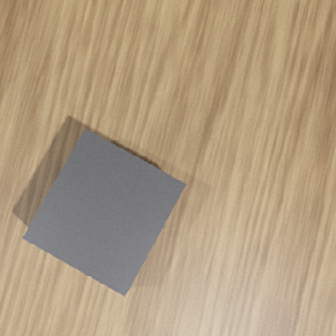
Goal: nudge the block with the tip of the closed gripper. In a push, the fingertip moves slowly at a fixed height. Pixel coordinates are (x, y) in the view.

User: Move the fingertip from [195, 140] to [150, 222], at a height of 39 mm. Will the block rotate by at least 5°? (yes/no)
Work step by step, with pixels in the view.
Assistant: In the view, it goes mostly down.
The center of mass is at [107, 213].
The push's line passes right of the center of mass.
Pushing down, right of the center of mass, turns it clockwise.
Answer: yes
